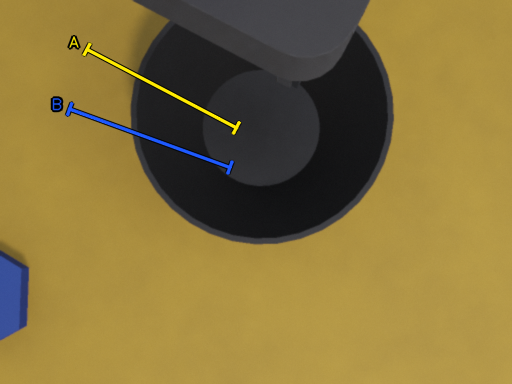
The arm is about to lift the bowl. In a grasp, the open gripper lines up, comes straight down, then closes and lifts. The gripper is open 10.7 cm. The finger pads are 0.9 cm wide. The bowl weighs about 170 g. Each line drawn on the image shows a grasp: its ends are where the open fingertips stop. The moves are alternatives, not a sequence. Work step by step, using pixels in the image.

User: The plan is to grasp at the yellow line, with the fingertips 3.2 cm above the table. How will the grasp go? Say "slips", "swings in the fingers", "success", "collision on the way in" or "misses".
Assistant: Open fingertips: (87, 49) and (236, 127)
Way in: clear.
The fingers overlap it by 3.3 cm from their tips.
Width at the pads: 2.2 cm
Once gripped, the pads press on it about 20° from head-on.
Weight: about 170 g
Center of mass: (261, 122), 6.7 cm horizontally from the middle of where it's gripped
That's more twist than the pads can resist.
Answer: swings in the fingers

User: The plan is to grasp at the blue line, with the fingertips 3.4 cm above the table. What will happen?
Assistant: Open fingertips: (69, 109) and (229, 167)
Way in: clear.
The fingers overlap it by 3.0 cm from their tips.
Width at the pads: 2.7 cm
Once gripped, the pads press on it about 25° from head-on.
Weight: about 170 g
Center of mass: (261, 122), 6.7 cm horizontally from the middle of where it's gripped
That's more twist than the pads can resist.
Answer: It swings in the fingers, since they grip too far from its center of mass.
